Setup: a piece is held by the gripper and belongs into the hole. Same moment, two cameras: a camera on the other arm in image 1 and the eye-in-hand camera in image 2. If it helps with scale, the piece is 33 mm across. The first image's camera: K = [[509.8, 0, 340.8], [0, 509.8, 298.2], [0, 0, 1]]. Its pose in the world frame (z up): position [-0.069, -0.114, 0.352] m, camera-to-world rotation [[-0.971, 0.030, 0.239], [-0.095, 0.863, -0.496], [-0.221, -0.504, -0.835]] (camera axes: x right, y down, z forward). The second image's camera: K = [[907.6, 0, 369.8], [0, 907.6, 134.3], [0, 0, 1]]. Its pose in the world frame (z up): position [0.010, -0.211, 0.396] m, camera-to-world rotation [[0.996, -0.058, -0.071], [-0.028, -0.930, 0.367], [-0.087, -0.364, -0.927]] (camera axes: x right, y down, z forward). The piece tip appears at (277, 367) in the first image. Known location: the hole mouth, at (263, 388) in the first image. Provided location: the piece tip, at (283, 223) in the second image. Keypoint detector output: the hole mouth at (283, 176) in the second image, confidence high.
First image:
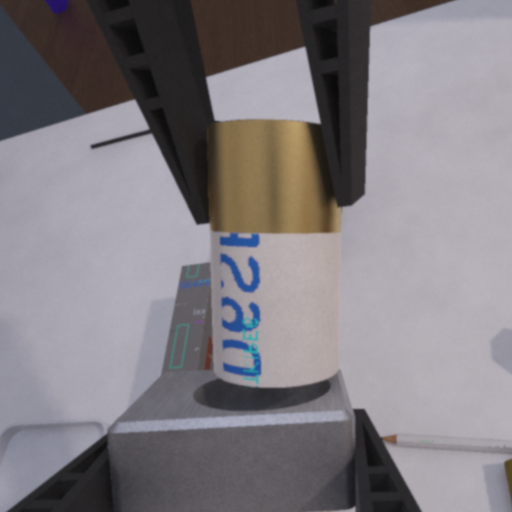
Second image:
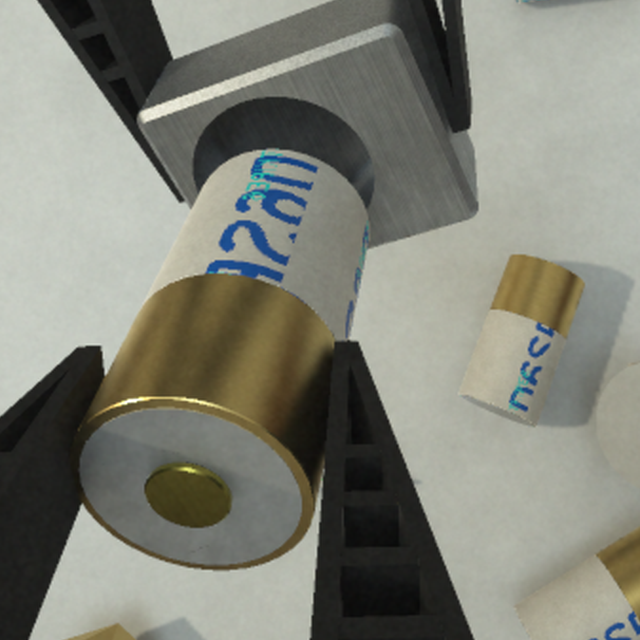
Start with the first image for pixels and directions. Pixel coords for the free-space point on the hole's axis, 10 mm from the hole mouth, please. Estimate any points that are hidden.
(261, 349)
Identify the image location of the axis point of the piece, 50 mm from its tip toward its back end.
(276, 175)
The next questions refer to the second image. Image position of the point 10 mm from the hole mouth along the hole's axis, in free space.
(275, 208)
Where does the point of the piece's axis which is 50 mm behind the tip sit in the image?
(212, 426)
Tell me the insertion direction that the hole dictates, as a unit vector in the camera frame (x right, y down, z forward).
[0.06, -0.52, 0.85]
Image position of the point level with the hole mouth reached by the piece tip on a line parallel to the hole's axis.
(285, 214)
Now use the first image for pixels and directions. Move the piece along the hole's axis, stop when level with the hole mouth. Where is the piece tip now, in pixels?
(278, 378)
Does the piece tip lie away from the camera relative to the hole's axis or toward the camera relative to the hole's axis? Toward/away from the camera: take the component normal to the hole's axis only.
away
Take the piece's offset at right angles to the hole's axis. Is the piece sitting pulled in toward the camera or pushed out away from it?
Pushed out away from the camera, 7.6 mm.
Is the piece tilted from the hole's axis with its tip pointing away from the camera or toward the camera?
away
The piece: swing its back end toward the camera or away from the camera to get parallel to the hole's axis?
away
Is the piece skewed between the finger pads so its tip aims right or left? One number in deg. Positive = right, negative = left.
-7.3
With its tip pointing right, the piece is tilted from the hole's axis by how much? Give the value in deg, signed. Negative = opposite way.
-2.0
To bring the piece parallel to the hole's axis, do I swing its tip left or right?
right
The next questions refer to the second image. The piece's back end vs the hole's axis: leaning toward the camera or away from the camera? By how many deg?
toward, 0.9 degrees
